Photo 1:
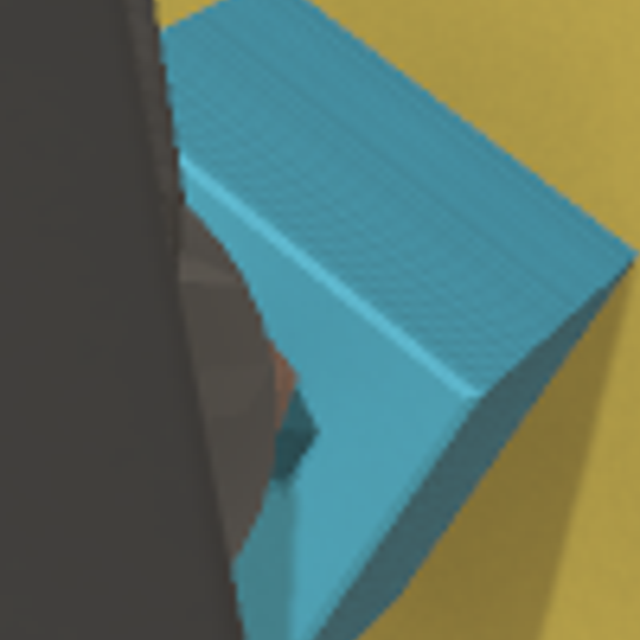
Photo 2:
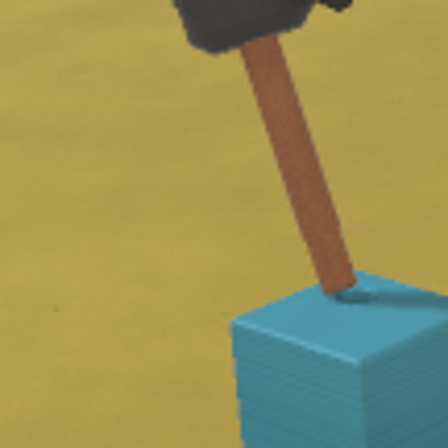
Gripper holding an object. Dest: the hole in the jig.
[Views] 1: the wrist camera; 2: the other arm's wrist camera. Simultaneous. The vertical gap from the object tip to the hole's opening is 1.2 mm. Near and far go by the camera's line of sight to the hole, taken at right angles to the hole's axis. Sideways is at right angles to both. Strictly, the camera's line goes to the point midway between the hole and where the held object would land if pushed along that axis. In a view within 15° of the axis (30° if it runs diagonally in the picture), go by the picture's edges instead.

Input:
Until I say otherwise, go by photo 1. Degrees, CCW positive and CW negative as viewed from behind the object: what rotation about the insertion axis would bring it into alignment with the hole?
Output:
-17°

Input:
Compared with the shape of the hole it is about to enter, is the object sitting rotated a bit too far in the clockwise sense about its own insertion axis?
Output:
No

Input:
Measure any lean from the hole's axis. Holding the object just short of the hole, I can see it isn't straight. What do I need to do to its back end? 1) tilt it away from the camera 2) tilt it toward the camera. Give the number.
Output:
1

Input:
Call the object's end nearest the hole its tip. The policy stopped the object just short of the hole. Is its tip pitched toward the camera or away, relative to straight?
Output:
Its tip is pitched away from the camera.

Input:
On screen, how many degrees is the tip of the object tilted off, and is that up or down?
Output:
6°, down
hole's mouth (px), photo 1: [252, 424]
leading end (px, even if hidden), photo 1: [240, 383]
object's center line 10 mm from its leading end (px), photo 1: [203, 386]
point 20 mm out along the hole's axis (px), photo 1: [96, 547]
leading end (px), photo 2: [341, 289]
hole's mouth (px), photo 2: [357, 296]
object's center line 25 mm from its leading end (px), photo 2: [293, 149]
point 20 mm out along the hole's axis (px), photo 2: [350, 183]
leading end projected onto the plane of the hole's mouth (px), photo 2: [341, 296]
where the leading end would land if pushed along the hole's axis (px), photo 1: [248, 377]
